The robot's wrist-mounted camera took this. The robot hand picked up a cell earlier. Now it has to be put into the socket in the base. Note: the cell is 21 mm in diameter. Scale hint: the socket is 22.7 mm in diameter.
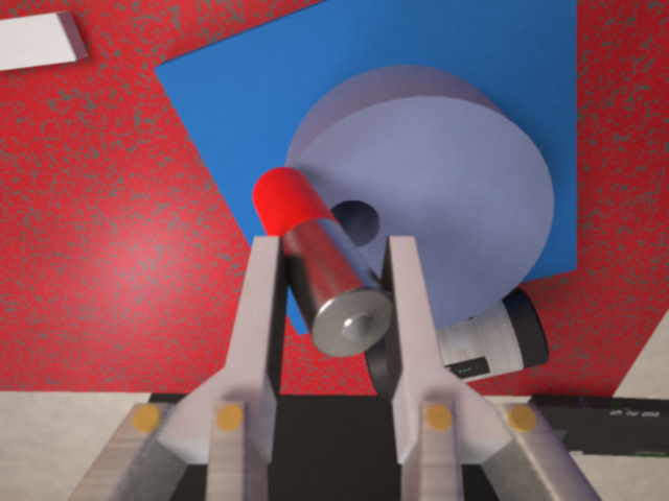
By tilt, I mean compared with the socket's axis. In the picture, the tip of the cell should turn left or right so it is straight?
right
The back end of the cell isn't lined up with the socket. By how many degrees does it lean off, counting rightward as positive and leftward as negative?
+20°
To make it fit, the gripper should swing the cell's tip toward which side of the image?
Right
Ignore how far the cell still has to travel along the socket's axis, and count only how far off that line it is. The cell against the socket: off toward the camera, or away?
toward the camera
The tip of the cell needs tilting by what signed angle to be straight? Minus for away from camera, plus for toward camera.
+2°
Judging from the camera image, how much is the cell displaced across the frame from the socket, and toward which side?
27.3 mm toward the left
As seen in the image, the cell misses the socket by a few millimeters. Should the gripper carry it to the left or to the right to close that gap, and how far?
To the right, 27.3 mm
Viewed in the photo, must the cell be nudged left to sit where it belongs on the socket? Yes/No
No
